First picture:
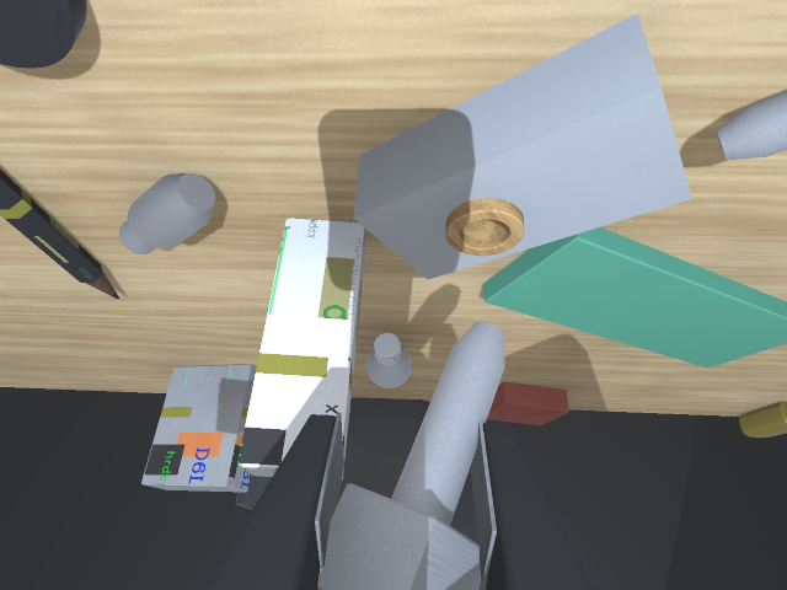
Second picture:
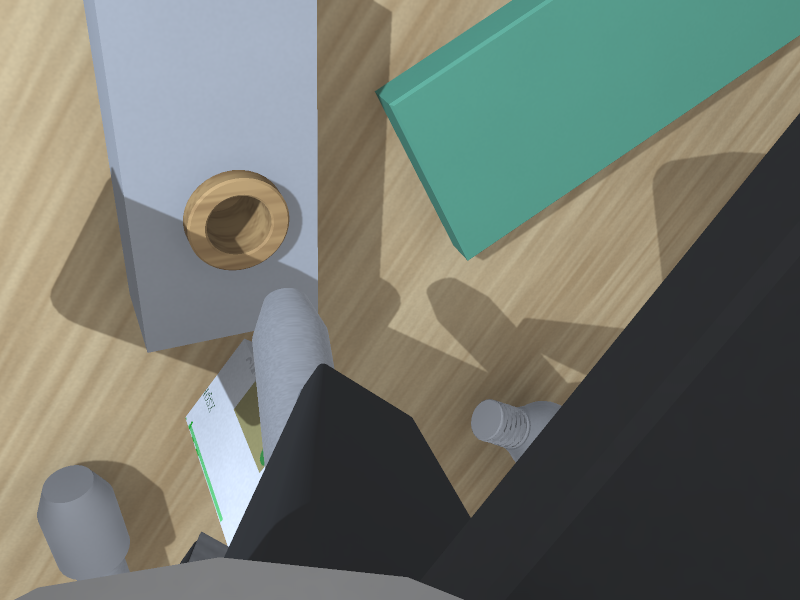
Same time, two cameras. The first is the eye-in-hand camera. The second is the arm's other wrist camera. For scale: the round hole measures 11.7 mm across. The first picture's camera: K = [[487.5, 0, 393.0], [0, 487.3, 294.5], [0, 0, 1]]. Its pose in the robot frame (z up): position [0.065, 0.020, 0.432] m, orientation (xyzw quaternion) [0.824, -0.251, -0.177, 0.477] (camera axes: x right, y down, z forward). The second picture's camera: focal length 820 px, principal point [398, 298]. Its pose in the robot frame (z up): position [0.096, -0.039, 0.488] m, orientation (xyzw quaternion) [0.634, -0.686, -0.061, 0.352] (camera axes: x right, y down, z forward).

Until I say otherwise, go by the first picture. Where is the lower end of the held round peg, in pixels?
[488, 330]

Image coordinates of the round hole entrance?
[484, 235]

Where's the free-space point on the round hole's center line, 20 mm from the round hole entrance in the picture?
[488, 310]

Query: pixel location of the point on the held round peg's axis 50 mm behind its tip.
[396, 574]

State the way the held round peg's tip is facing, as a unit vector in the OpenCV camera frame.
[0.40, -0.81, 0.43]

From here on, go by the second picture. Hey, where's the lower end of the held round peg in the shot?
[285, 302]

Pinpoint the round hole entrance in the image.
[240, 226]

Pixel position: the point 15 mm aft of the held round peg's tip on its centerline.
[296, 382]

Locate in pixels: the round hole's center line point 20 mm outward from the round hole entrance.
[273, 285]

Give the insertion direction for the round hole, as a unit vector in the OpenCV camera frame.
[-0.41, -0.53, 0.75]

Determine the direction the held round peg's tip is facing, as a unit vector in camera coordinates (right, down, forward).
[-0.19, -0.78, 0.60]

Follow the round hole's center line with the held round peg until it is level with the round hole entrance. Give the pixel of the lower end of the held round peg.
[243, 228]

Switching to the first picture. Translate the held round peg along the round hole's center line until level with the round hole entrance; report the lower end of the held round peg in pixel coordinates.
[484, 237]

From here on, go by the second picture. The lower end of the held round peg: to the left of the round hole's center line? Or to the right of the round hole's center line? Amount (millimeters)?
right, 0.4 mm

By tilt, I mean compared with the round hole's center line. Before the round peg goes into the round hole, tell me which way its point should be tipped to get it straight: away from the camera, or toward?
Away

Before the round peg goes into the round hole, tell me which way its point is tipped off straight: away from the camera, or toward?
Toward

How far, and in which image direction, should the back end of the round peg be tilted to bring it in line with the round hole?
17° to the right

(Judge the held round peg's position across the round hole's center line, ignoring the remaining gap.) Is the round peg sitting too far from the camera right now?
Yes

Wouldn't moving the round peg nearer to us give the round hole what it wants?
Yes
